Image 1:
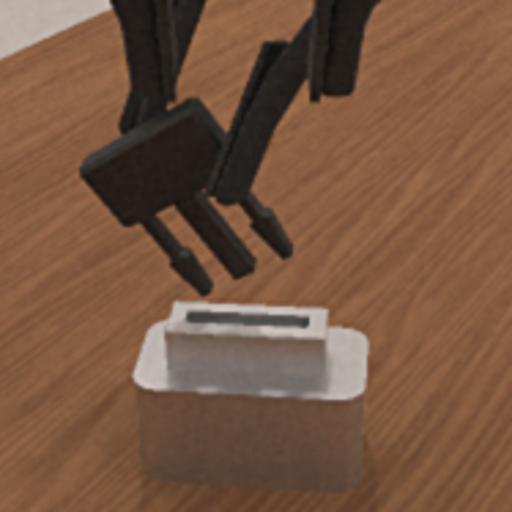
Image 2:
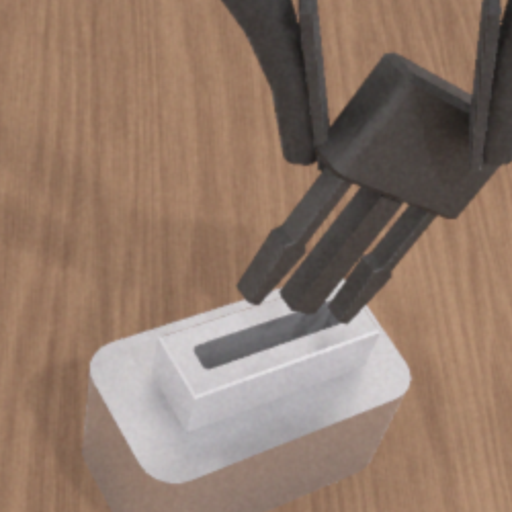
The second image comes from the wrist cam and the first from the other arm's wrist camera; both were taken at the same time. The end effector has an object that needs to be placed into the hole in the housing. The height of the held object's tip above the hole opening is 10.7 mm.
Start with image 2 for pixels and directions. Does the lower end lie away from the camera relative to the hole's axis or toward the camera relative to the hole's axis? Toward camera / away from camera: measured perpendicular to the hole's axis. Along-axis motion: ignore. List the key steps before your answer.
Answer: Image 2: lower end at (294, 305), hole at (273, 333)
Image 1: lower end at (247, 271), hole at (247, 319)
Let g be the gap along the axis, d the offset away from image 2's camera, and s the offset to the right in image 2
s ≈ 1.9 mm
In image 2 it looks 5.1 mm out along the axis: 0.61 g + 0.79 d - 0.01 s = 5.1
In image 1 it looks 10.4 mm out along the axis: 0.84 g - 0.34 d + 0.42 s = 10.4
Solving: g = 10.7 mm, d = -1.8 mm
Answer: toward
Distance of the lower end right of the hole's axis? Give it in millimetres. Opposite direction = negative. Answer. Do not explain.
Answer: +1.9
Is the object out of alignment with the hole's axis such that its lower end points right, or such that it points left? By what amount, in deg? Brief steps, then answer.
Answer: Lower end at (294, 305)
30 mm back along its center line: (414, 154)
If it were straight, that would be at (339, 170)
The difference has a component of 68.7 px right
At about 7.2 px/mm, that's 68.7 / 7.2 = 9.5 mm
Its rear end leans asin(9.5 / 30) = 18° that way, so its lower end points left
Answer: left, 18°
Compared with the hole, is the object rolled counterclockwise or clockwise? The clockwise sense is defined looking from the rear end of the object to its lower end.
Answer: clockwise
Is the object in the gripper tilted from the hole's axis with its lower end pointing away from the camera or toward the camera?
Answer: toward
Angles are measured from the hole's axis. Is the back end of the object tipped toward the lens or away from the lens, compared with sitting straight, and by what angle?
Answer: Away from the lens, 28°
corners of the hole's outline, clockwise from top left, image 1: (187, 310), (310, 316), (308, 328), (184, 322)
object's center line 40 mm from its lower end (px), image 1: (137, 136)
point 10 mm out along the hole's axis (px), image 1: (246, 280)
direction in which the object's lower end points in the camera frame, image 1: [0.56, 0.66, 0.50]
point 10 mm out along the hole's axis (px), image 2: (285, 296)
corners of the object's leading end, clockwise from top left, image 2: (234, 284), (336, 307), (349, 324), (248, 303)
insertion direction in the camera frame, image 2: [-0.27, 0.51, 0.81]
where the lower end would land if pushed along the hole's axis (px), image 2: (281, 345)
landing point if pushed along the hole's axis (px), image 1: (248, 312)
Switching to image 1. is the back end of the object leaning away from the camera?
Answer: no
